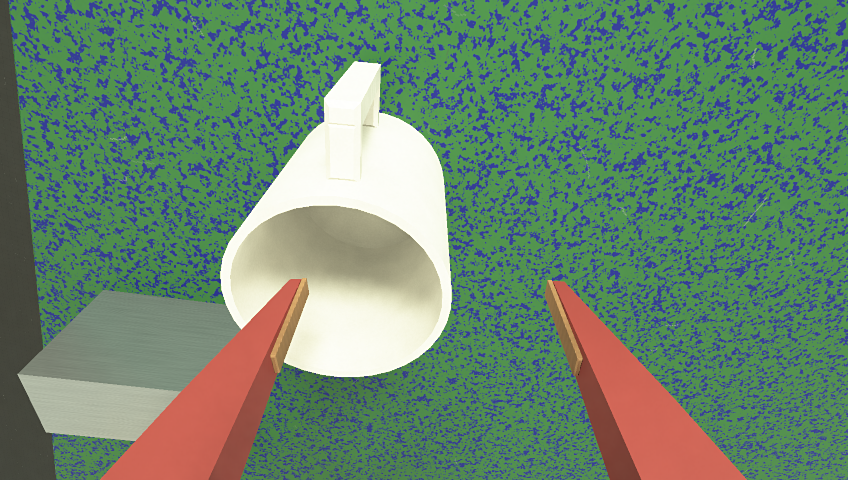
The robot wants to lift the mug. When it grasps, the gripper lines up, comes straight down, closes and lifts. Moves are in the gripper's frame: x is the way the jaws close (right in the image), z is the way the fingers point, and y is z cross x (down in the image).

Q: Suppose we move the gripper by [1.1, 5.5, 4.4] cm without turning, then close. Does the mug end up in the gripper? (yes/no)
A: no

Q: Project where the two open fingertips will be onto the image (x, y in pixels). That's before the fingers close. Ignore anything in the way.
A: [365, 319] and [530, 321]

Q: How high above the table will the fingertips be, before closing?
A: 7.0 cm

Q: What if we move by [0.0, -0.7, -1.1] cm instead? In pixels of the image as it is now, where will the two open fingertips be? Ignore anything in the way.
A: [297, 287] and [557, 289]

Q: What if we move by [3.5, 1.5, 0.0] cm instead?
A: [411, 319] and [637, 321]

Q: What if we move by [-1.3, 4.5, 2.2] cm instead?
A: [304, 334] and [488, 336]

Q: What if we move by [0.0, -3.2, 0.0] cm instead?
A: [294, 202] and [561, 204]

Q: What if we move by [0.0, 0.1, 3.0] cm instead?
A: [326, 240] and [528, 242]

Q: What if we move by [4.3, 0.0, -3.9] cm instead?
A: [434, 376] and [741, 379]

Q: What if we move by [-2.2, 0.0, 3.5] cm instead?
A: [275, 232] and [472, 234]

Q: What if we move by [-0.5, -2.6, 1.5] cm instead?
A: [292, 197] and [530, 199]
